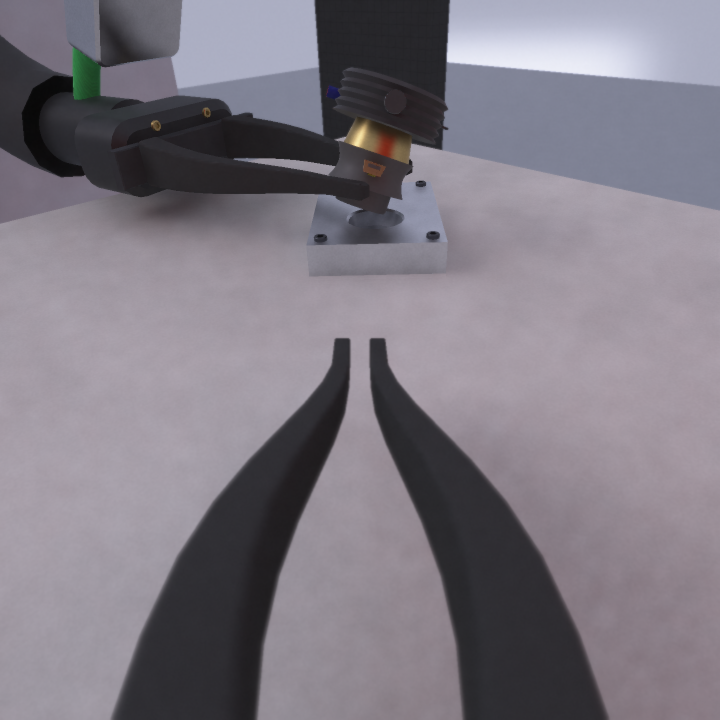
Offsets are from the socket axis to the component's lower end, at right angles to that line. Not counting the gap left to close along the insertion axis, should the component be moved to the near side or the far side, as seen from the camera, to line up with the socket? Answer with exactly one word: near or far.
far

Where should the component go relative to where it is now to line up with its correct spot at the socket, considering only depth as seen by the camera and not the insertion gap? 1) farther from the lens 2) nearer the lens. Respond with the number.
1

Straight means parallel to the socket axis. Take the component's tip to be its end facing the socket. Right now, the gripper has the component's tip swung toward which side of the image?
Left

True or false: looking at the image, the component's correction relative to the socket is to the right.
True

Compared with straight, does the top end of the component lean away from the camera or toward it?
away
